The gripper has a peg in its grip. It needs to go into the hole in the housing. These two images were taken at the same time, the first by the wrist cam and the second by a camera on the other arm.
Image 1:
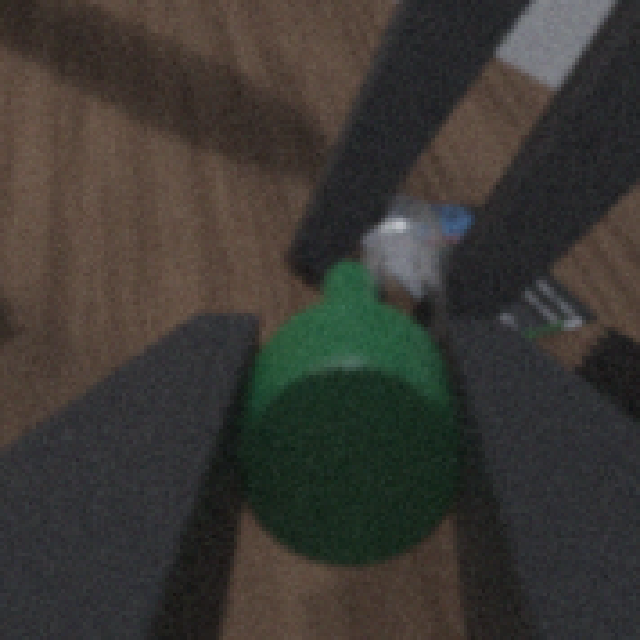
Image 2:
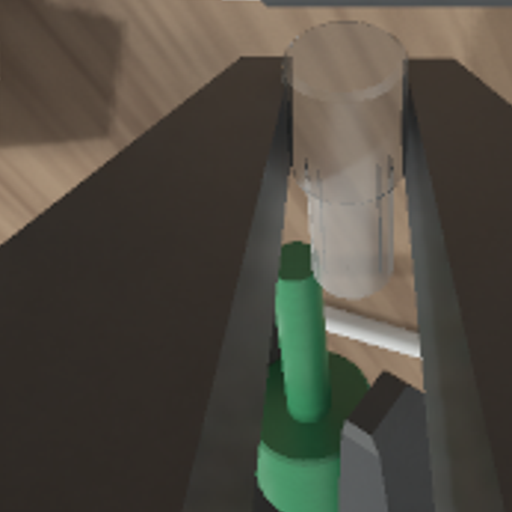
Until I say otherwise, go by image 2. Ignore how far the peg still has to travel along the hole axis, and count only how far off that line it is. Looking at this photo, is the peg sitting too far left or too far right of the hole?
It's sitting too far left.

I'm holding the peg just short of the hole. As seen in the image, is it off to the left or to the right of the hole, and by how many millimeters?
To the left, 6.7 mm

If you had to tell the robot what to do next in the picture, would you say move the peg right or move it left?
I'd say move it right.

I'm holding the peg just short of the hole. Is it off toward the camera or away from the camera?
It's off away from the camera.
